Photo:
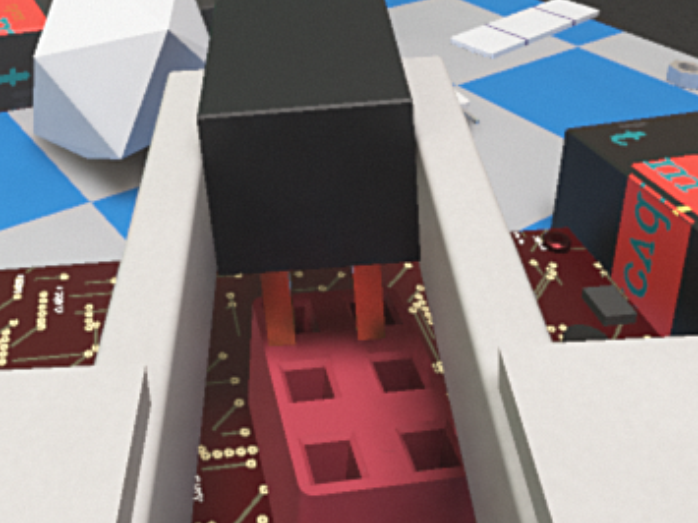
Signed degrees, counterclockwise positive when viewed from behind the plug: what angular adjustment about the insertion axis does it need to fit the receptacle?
+11

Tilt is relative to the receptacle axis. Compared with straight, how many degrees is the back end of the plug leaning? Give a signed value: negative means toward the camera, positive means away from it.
-5°

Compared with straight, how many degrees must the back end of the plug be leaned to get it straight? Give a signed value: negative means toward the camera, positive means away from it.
+5°

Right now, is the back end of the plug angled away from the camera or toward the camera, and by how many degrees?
Toward the camera, 5 degrees

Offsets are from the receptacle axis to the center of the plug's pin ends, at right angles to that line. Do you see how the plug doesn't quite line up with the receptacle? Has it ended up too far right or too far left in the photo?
It's ended up too far left.

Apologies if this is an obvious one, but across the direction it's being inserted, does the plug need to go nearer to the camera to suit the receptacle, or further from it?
nearer

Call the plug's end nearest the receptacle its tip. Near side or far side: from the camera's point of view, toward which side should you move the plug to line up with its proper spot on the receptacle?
Near side

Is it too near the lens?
No

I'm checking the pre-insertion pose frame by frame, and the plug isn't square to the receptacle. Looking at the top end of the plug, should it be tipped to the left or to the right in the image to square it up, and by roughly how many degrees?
To the right, about 8°

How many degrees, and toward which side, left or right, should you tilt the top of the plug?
8 degrees, right

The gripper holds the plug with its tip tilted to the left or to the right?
The tip is tilted to the right.
